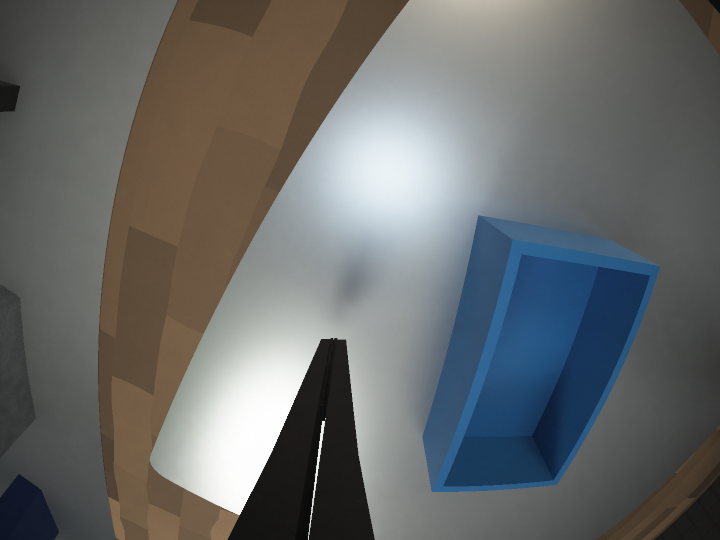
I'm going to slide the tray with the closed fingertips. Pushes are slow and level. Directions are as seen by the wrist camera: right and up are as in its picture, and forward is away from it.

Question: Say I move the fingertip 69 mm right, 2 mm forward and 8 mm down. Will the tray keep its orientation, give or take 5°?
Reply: Yes.

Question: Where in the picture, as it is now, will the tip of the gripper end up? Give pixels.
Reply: [503, 358]

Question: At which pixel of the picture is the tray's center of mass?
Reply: [526, 364]

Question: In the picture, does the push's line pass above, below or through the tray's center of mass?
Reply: Through it

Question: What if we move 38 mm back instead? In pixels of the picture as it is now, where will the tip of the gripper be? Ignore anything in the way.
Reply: [325, 371]
